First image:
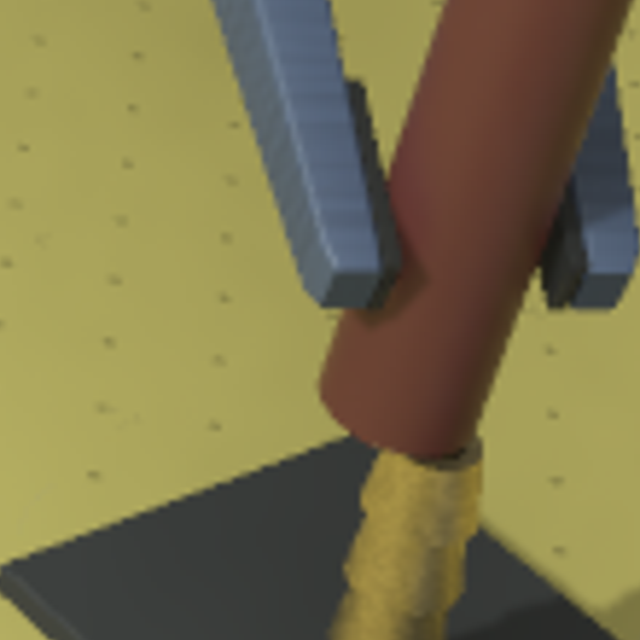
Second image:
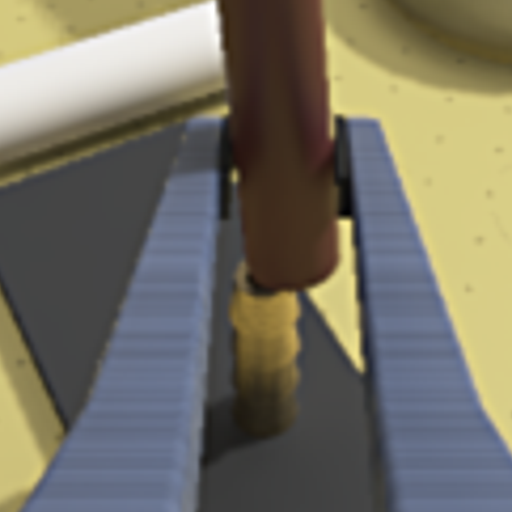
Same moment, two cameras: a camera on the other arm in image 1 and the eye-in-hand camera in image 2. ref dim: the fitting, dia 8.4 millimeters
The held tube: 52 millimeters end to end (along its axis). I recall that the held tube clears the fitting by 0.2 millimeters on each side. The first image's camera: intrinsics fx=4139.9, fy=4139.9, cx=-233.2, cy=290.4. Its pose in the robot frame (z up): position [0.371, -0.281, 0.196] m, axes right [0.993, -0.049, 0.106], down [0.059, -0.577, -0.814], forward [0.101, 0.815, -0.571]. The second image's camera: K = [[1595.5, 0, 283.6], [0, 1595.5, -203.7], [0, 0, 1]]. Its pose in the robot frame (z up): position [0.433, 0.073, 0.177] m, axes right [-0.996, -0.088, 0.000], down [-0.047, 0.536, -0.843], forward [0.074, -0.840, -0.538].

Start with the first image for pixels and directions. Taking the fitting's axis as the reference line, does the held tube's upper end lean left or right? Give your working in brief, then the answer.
Leading end at (396,406)
30 mm back along its center line: (521,48)
If it were straight, that would be at (486,36)
The difference has a component of 37.3 px right
At about 15.65 px/mm, that's 37.3 / 15.65 = 2.4 mm
Its upper end leans asin(2.4 / 30) = 5° that way, so its leading end points left
Final answer: Right

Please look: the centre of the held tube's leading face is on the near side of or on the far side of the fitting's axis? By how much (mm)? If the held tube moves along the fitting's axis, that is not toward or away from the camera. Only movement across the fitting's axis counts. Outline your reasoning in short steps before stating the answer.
The first image: leading end at (396,406), fitting at (437,441)
The second image: leading end at (293,257), fitting at (263,276)
Let g be the gap along the axis, d the offset away from the first image's camera, and s the offset to the right in the first image
s ≈ -3.3 mm
In the first image it looks 1.7 mm out along the axis: 0.82 g + 0.58 d = 1.7
In the second image it looks 2.1 mm out along the axis: 0.65 g - 0.69 d + 0.31 s = 2.1
Solving: g = 3.2 mm, d = -1.5 mm
Final answer: Near side, 1.5 mm

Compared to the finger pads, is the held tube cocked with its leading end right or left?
Left

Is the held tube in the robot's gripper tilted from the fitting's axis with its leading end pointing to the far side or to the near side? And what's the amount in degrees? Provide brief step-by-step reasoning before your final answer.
If it were straight, the held tube would be seen about 55° from end-on
It's seen about 55° from end-on
Its upper end leans 55 - 55 = 0°
Final answer: 0 degrees

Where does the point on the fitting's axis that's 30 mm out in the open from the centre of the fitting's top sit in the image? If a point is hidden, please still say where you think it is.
(528,77)

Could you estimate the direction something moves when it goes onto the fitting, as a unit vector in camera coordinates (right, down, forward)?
[-0.11, 0.81, 0.57]

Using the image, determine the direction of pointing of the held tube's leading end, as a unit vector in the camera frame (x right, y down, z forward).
[-0.18, 0.79, 0.59]

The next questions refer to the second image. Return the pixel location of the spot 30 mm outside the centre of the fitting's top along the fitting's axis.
(261,87)

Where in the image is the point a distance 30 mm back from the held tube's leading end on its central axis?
(274,58)

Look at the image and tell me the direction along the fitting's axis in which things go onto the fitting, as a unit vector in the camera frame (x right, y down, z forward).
[0.00, 0.84, 0.54]

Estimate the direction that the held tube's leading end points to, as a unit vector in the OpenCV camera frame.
[0.07, 0.86, 0.50]

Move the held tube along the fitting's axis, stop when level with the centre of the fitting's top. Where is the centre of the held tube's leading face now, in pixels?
(293,275)

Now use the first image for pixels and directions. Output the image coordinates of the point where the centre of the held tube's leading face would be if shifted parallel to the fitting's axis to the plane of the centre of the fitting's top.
(388,442)

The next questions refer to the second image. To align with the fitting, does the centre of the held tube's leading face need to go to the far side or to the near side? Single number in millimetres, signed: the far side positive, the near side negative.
-0.1
